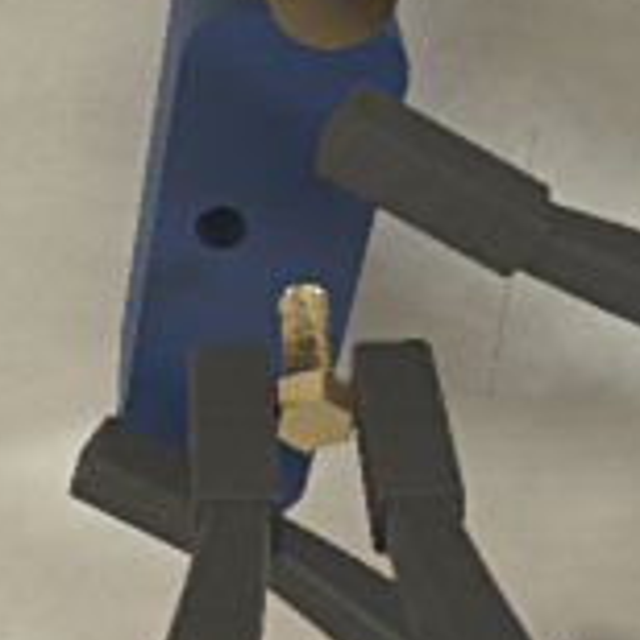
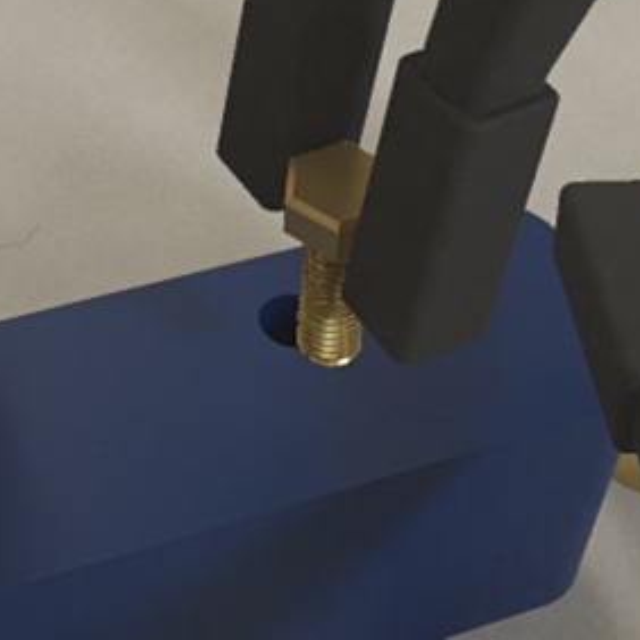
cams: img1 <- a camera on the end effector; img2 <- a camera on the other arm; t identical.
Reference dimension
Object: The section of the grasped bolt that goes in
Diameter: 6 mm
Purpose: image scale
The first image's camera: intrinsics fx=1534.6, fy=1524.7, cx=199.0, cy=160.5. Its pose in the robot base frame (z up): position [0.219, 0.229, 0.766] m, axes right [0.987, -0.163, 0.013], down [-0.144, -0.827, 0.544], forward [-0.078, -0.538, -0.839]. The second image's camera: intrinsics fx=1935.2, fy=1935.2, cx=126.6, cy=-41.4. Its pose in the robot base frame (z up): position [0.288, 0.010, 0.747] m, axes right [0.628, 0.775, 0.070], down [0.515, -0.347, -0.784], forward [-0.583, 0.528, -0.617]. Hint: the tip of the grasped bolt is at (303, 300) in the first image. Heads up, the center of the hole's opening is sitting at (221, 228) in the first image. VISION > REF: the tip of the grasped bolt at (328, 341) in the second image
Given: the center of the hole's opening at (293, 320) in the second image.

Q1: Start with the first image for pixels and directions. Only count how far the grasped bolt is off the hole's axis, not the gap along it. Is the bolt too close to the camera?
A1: No.

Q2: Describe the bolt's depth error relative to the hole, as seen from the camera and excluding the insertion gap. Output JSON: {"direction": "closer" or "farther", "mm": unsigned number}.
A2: {"direction": "farther", "mm": 5.2}

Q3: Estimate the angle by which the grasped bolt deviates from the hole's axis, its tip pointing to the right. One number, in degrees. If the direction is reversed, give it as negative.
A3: 1

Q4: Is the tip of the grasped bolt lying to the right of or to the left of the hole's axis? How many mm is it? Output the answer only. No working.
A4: right, 9.9 mm

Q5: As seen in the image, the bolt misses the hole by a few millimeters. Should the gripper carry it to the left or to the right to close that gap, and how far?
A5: To the left, 9.9 mm

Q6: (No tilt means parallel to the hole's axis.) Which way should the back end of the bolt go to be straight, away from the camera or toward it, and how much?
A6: Toward the camera, 5 degrees.
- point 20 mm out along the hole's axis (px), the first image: (225, 323)
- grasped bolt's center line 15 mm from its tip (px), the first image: (310, 385)
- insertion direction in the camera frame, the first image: [-0.01, -0.54, 0.84]
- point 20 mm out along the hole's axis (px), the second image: (319, 177)
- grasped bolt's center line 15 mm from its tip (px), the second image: (338, 232)
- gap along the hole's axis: 9.9 mm
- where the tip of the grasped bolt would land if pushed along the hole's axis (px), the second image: (314, 411)
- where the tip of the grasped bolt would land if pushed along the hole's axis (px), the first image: (298, 254)

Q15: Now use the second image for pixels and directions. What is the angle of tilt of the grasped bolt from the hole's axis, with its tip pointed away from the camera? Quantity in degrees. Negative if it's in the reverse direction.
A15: 3
